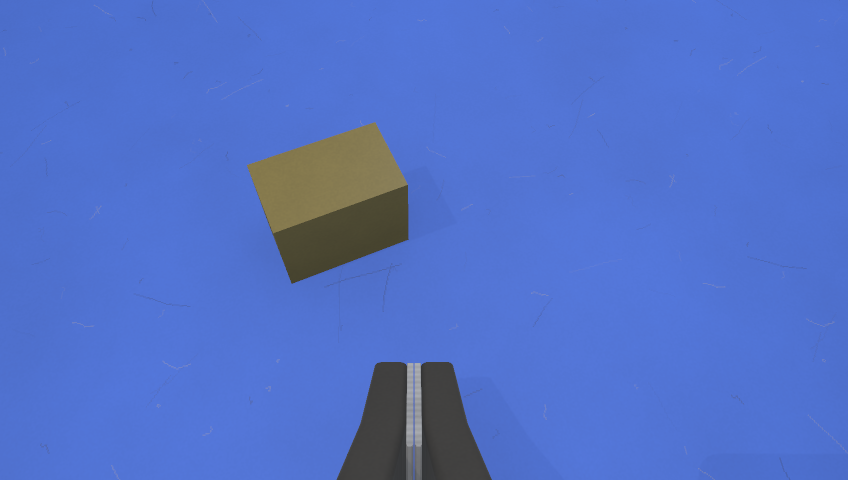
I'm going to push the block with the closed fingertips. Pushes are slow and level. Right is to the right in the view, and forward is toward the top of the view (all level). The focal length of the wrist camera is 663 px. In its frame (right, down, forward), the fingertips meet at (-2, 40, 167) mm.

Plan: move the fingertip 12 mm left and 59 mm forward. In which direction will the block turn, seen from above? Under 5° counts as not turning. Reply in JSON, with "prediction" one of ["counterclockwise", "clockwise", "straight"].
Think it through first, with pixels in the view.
The push goes from (414, 400) to (374, 203).
In the view, it goes mostly up.
The center of mass is at (332, 204).
The push's line passes right of the center of mass.
Pushing up, right of the center of mass, turns it counterclockwise.
Answer: {"prediction": "counterclockwise"}
